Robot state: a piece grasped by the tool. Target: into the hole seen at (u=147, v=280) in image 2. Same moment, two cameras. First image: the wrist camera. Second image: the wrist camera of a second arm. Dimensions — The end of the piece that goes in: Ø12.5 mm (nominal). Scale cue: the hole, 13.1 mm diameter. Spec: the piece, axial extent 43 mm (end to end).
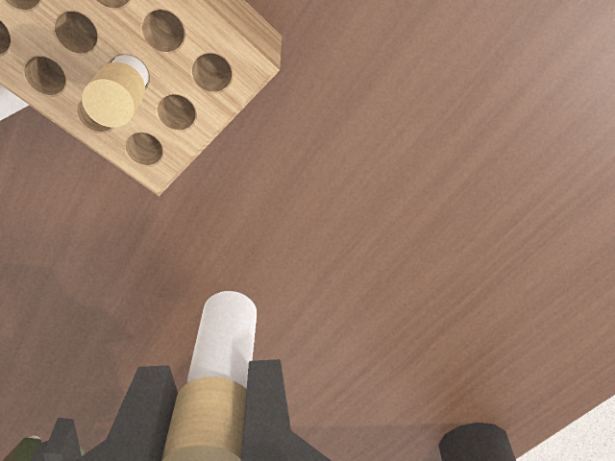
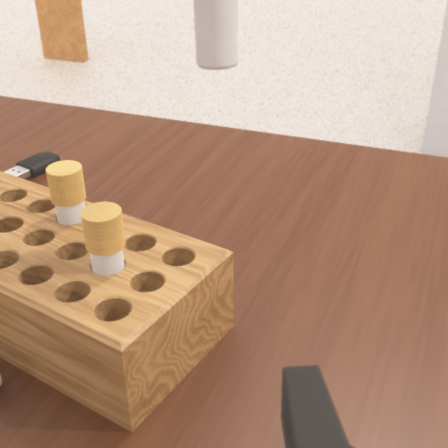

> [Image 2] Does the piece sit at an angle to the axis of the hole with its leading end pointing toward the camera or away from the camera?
Toward

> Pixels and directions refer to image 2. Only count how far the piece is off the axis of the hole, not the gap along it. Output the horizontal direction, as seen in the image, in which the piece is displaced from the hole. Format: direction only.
right

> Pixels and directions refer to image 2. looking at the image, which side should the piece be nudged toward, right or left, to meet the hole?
left

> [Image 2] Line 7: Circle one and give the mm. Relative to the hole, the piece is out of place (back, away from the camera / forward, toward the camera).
Forward, toward the camera, 10.4 mm

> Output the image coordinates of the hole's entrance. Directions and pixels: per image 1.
x=176, y=113

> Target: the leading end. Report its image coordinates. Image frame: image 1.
x=230, y=309

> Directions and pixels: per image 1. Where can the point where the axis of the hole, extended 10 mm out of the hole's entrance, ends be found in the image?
x=171, y=125

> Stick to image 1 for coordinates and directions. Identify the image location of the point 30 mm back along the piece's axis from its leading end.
x=213, y=412

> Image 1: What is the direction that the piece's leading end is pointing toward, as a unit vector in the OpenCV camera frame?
[-0.01, -0.54, 0.84]

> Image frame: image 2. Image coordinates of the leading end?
x=217, y=65

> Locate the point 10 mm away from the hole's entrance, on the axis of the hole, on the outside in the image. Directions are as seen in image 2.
x=145, y=258

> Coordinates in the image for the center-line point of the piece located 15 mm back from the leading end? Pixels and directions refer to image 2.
x=216, y=11

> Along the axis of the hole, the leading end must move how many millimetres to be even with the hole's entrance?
83.4 mm

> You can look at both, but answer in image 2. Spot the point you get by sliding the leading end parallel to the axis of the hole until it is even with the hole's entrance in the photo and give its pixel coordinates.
x=221, y=293

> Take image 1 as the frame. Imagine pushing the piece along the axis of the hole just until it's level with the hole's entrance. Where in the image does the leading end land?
x=252, y=147

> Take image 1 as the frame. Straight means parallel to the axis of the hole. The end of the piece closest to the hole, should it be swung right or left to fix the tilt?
It should be swung left.
